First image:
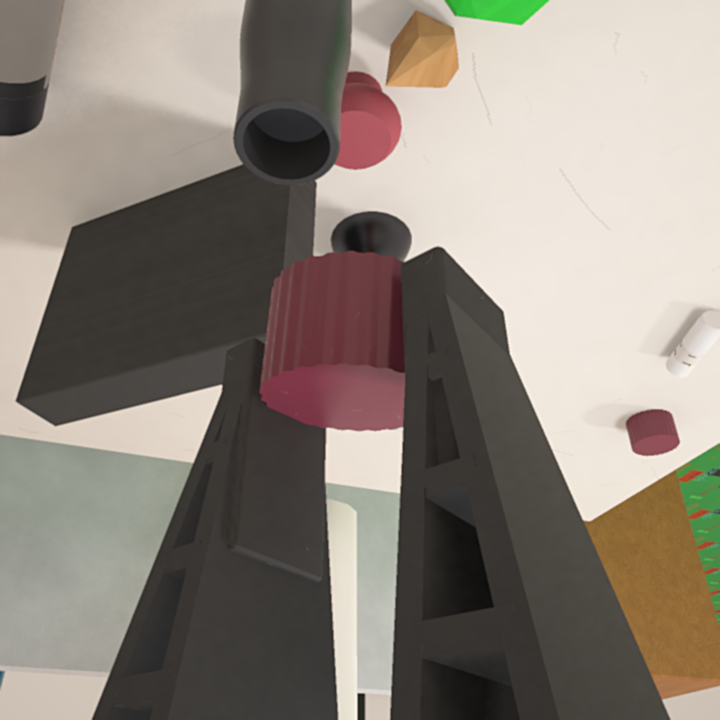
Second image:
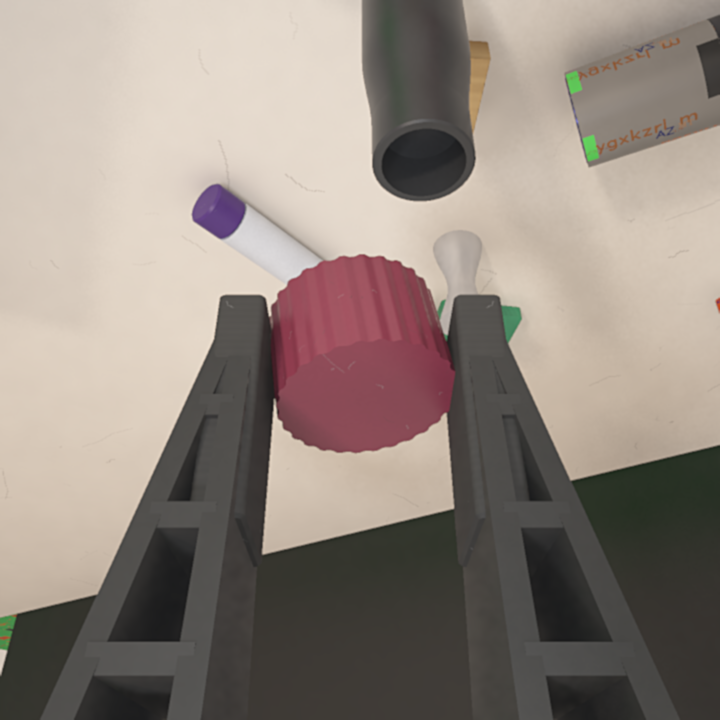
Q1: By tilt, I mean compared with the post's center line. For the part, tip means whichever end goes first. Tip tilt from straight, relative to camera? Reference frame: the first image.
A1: 10° toward the camera.
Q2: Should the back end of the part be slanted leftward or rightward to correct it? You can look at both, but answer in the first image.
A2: It should be slanted rightward.
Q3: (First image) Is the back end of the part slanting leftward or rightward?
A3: It slants leftward.
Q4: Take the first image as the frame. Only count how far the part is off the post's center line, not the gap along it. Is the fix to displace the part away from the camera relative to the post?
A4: Yes
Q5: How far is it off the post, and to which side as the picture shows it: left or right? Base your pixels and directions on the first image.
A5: 14.5 mm to the right
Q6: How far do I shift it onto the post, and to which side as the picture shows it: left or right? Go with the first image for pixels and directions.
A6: 14.5 mm to the left
